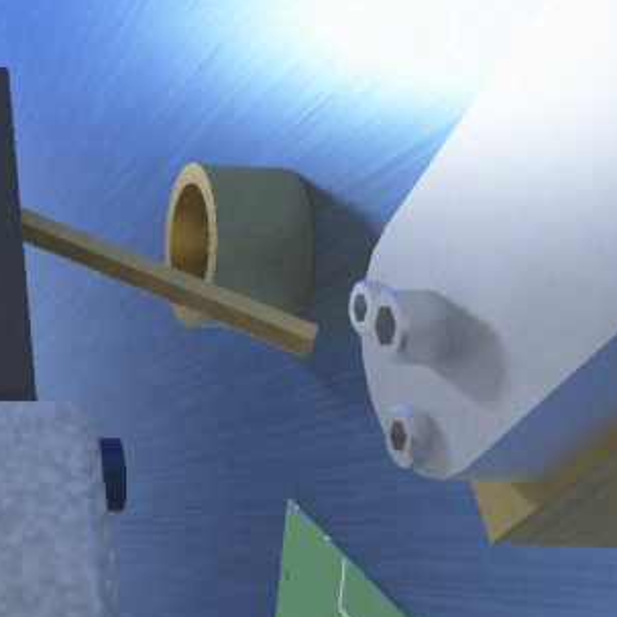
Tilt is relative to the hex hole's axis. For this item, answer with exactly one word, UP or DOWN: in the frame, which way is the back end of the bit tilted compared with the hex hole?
UP
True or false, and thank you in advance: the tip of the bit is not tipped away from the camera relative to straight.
True
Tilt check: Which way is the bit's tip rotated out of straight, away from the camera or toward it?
The tip is rotated 22.4° toward the camera.
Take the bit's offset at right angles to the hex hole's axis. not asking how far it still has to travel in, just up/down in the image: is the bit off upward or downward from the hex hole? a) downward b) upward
a
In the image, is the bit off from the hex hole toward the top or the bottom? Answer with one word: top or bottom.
bottom
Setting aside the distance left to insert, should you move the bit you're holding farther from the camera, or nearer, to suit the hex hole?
Nearer
